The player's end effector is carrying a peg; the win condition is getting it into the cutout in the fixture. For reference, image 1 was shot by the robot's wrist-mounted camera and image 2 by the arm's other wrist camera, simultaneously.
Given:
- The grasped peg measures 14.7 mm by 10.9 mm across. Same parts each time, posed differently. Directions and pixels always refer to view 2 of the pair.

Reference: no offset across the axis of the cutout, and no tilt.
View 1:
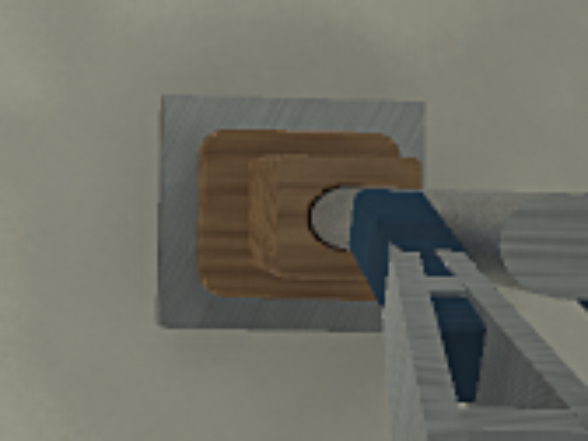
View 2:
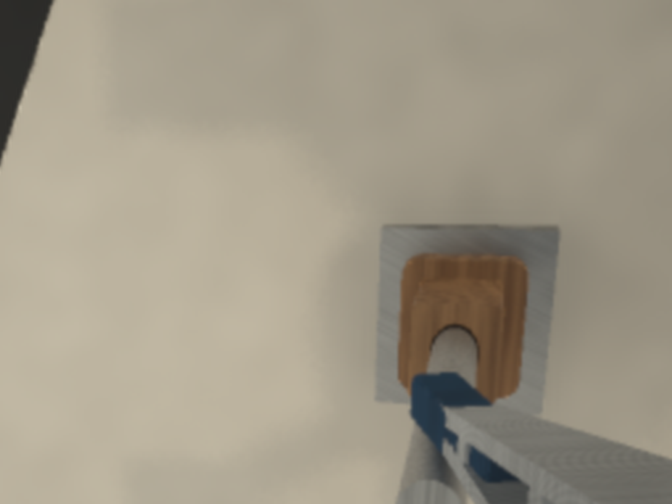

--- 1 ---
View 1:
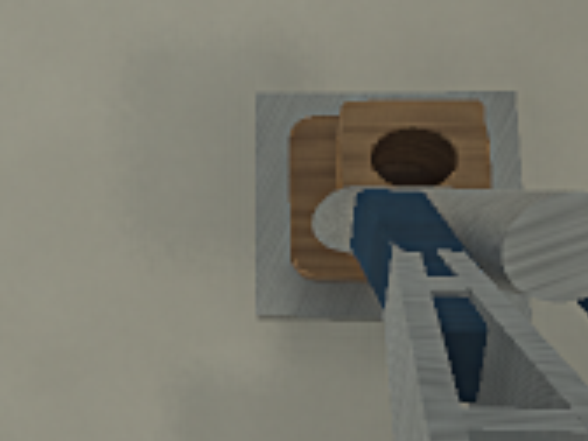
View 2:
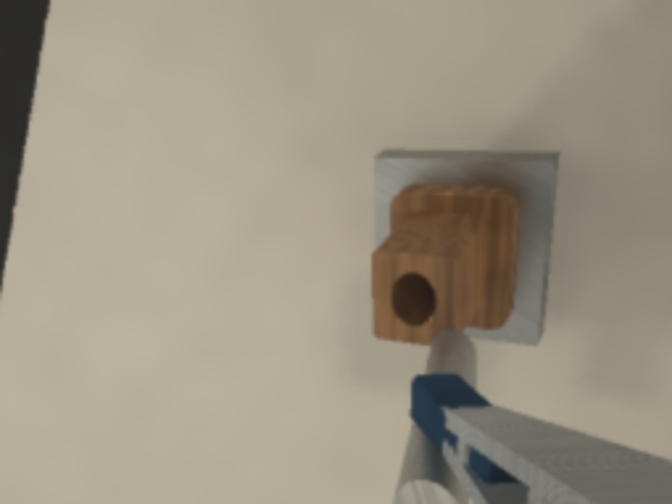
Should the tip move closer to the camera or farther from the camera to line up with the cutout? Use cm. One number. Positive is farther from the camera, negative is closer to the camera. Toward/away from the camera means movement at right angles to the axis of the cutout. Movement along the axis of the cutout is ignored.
-0.44

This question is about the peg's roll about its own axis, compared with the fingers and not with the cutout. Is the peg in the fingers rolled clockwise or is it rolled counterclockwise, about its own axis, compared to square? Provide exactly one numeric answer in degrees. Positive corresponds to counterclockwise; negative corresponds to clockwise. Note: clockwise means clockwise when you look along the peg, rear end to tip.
20

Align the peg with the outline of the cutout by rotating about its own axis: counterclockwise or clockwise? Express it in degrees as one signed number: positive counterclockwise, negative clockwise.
-20

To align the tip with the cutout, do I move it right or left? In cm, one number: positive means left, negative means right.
1.60

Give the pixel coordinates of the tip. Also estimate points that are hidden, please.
(453, 355)

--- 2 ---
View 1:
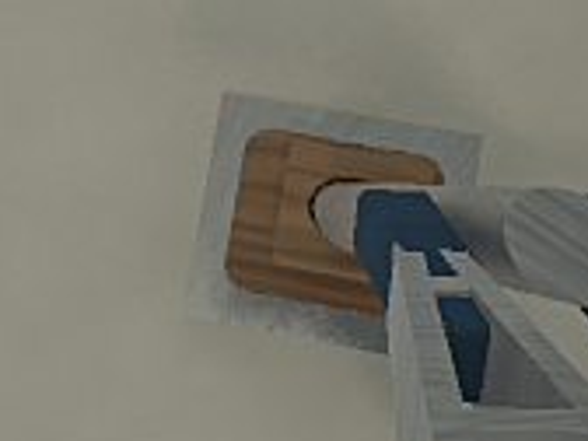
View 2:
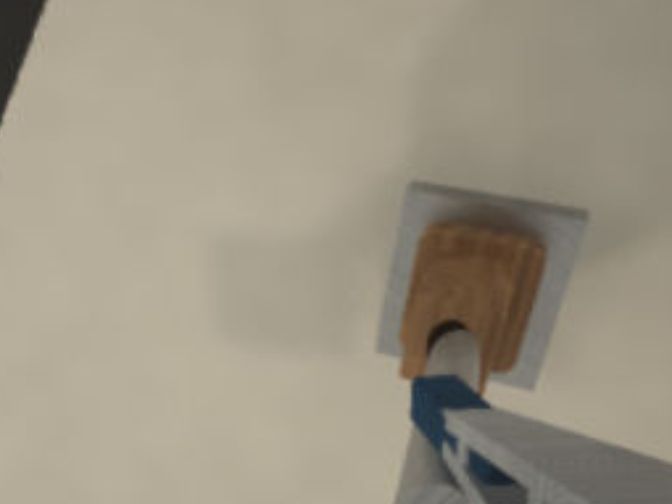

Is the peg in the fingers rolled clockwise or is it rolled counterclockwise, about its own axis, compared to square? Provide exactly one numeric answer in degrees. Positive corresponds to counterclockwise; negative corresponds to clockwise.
-32

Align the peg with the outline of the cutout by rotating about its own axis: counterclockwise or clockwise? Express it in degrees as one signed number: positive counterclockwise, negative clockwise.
22

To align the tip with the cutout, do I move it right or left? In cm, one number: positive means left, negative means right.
0.17

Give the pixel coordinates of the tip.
(453, 356)
